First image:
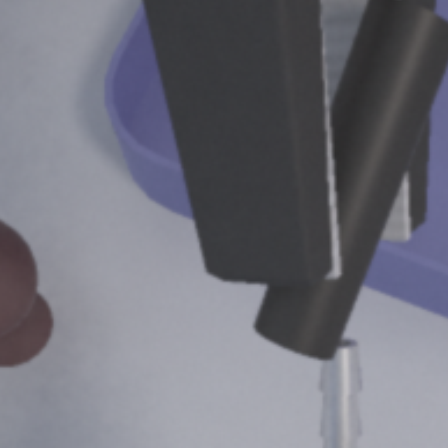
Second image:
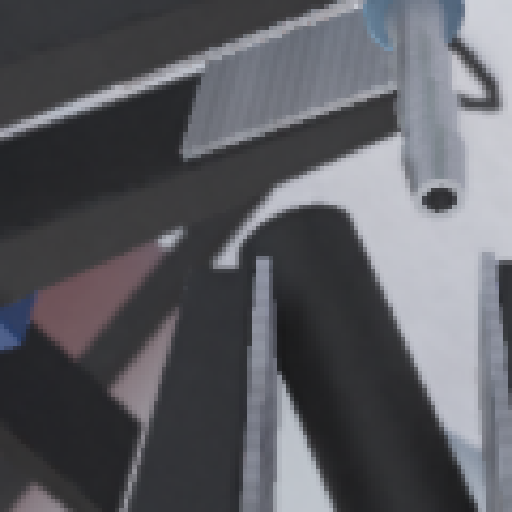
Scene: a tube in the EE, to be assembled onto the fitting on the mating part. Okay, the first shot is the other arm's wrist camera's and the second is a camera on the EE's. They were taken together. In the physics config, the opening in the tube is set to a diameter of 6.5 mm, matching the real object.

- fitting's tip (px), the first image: (340, 343)
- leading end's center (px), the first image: (293, 344)
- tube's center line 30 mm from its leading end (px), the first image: (384, 96)
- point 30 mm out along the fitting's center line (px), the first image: (340, 102)
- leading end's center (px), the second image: (294, 239)
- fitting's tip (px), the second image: (439, 199)
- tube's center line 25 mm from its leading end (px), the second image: (396, 486)
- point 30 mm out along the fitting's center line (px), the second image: (475, 459)
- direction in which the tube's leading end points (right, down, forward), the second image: [-0.36, -0.80, 0.48]
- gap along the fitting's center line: 3.5 mm
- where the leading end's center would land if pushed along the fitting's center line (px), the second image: (292, 212)
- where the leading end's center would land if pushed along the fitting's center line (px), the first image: (293, 371)

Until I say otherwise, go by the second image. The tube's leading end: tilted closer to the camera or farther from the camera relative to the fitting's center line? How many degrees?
closer, 16.4 degrees

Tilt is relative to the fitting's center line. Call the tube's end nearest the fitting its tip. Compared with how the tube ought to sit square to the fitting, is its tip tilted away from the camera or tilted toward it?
Toward it

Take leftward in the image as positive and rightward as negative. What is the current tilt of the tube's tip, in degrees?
16.1°

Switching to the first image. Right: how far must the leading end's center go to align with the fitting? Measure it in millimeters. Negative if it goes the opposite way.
6.2

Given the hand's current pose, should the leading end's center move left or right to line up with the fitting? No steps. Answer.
right
